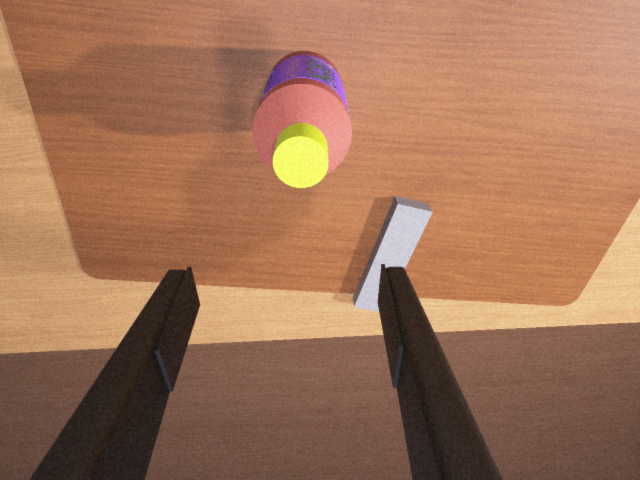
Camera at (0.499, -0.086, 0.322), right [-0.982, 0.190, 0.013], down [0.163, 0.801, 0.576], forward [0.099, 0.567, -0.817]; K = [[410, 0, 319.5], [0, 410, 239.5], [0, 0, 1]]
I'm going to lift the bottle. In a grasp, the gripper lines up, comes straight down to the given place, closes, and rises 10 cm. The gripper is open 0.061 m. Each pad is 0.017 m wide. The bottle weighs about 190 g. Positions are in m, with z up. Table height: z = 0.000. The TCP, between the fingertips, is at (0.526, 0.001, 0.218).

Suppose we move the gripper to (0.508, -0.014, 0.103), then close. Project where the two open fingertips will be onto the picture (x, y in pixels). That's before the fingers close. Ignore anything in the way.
(267, 116) and (380, 114)

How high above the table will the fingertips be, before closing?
0.103 m

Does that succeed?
No
